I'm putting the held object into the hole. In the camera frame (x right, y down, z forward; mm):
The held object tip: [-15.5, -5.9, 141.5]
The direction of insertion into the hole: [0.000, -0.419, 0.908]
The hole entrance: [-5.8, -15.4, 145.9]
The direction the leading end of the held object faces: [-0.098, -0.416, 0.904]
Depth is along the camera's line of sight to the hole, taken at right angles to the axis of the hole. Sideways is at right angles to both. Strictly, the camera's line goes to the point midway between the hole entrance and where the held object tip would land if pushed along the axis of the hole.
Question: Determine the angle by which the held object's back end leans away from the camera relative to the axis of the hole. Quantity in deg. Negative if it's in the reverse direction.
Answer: -1

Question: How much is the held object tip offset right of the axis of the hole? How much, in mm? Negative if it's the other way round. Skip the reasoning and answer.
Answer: -8.0

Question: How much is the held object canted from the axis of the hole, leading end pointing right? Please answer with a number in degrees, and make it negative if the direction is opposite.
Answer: -5

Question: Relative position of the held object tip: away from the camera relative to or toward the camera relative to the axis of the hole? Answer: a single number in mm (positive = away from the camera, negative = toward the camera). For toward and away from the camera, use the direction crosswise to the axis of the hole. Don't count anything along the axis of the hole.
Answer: +8.6
